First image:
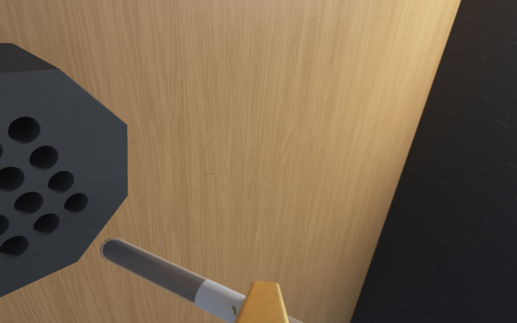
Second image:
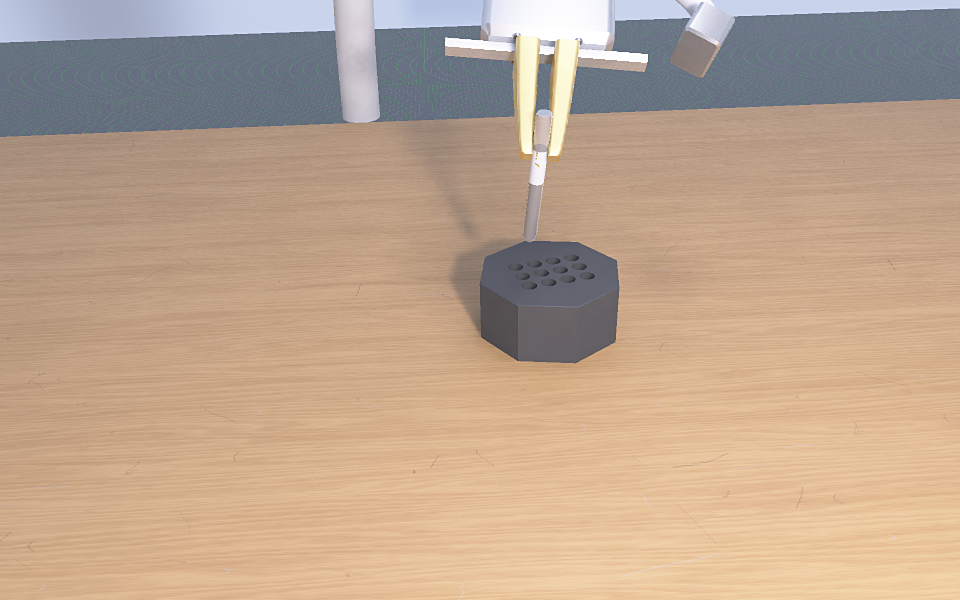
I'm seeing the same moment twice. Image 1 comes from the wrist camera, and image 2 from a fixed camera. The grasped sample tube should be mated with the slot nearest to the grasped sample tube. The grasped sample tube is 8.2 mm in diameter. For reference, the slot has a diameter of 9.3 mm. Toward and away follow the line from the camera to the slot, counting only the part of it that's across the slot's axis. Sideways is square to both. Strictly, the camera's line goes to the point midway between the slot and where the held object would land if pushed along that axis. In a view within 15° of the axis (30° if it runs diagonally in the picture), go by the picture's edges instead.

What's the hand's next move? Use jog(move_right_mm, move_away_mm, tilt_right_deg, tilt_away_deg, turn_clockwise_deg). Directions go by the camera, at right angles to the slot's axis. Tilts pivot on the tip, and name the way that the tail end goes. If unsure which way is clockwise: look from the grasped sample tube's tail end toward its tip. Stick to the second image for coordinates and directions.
jog(0.4, -4.2, -5, 12, 0)
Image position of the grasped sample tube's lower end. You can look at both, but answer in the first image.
(104, 245)
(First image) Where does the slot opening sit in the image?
(76, 203)
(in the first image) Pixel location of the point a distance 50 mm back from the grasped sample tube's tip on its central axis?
(227, 304)
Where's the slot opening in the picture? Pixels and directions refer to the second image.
(529, 285)
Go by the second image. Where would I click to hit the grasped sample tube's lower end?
(528, 240)
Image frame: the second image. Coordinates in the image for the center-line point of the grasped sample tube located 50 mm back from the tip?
(537, 167)
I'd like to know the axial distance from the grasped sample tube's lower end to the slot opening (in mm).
27.7 mm
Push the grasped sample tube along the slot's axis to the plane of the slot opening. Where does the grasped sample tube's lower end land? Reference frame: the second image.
(528, 282)
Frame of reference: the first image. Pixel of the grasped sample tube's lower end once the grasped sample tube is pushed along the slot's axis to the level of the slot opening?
(65, 208)
